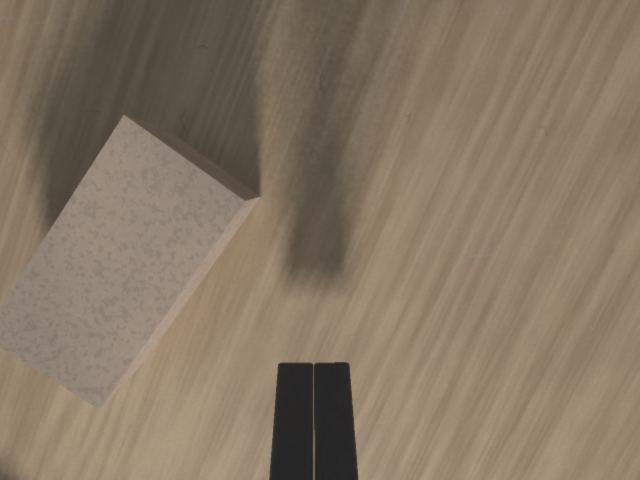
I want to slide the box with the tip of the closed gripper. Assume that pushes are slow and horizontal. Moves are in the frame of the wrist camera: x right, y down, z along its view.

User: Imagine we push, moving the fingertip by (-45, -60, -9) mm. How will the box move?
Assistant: It slides, and turns counterclockwise by about 50° (seen from above).
